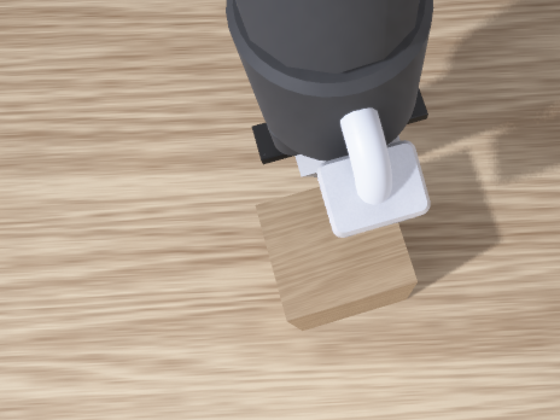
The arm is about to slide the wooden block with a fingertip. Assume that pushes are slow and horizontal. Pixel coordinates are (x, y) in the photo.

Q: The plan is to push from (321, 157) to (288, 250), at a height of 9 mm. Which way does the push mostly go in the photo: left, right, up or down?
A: down

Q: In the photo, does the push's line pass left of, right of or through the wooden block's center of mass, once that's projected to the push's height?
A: Left of it

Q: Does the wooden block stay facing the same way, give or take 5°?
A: No.
